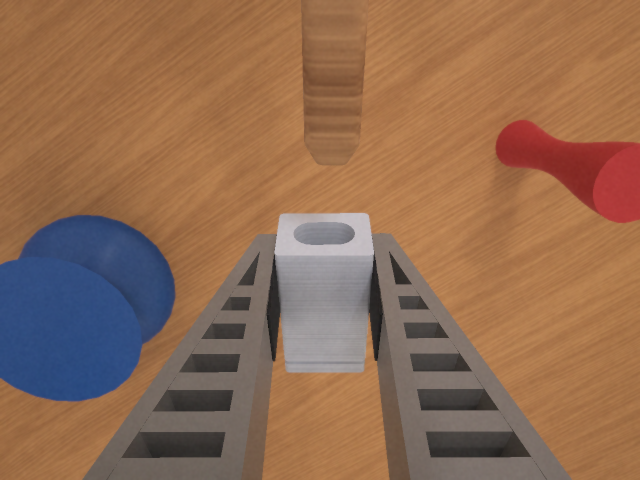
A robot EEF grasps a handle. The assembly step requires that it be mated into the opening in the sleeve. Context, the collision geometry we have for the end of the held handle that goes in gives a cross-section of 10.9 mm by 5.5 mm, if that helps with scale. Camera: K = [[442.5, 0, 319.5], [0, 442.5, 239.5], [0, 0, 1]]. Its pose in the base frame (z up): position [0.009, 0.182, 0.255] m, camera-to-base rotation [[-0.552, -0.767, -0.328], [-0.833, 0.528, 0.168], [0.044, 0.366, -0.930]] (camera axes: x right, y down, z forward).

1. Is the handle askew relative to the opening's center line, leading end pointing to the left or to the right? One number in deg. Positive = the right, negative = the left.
-1
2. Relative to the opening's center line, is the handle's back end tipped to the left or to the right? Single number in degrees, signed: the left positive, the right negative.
-1
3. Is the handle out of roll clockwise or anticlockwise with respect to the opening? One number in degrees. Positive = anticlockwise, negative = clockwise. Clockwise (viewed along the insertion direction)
-1
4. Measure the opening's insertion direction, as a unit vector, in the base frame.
[-0.81, 0.51, -0.28]
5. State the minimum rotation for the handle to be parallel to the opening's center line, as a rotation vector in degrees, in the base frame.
[1, 1, 1]
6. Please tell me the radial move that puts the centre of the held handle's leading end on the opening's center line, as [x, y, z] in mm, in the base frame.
[0.9, 1.3, -0.1]
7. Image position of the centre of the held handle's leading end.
[331, 161]
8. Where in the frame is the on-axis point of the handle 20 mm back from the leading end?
[333, 58]
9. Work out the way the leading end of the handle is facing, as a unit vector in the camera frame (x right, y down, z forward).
[0.00, 0.78, 0.63]
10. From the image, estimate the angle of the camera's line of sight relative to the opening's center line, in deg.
53 deg
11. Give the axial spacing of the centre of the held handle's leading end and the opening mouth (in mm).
18 mm
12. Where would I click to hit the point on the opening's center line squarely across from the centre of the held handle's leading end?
[323, 161]
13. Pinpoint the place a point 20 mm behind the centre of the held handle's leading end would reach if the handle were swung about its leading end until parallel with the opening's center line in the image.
[332, 58]
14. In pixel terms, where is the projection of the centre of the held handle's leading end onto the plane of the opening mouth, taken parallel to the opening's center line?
[331, 233]
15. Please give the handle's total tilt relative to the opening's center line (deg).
1 deg
